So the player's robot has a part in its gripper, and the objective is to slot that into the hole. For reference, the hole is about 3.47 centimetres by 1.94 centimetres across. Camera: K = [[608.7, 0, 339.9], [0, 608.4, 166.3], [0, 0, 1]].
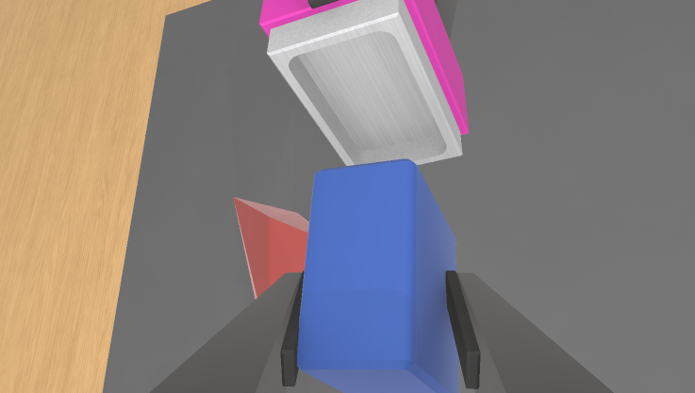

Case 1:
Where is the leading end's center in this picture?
(391, 205)

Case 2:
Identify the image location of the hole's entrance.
(373, 110)

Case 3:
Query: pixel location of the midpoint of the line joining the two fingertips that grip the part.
(378, 284)

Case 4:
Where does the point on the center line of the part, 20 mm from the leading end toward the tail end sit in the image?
(387, 316)

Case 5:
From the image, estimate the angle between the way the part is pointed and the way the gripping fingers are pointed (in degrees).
46

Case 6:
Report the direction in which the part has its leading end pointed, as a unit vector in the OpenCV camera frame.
[0.07, -0.87, 0.49]

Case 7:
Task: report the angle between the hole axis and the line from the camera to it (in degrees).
48

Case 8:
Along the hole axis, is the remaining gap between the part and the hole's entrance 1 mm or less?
no

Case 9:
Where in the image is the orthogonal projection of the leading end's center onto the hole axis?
(372, 182)

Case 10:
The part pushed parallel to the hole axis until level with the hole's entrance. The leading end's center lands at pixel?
(390, 134)

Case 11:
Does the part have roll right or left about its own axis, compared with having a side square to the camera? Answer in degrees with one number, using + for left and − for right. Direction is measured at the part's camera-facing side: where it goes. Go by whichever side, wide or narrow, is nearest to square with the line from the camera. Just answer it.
18

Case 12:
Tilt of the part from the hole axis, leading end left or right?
right

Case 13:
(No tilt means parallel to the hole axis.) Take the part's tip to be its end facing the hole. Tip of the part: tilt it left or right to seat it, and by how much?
Left by 2°

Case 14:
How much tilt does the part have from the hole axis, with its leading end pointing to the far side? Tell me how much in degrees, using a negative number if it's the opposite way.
-7

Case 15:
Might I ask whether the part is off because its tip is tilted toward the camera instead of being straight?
Yes

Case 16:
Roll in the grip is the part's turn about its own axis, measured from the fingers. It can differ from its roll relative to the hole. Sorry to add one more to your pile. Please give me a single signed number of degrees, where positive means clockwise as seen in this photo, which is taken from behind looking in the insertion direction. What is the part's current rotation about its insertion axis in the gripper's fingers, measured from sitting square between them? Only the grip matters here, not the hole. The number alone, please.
-18

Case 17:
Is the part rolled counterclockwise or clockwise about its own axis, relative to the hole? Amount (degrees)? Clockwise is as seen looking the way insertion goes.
3 degrees clockwise

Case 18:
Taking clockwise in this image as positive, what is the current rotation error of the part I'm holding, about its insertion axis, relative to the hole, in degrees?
+3°

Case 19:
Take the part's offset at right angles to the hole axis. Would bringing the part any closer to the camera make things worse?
No
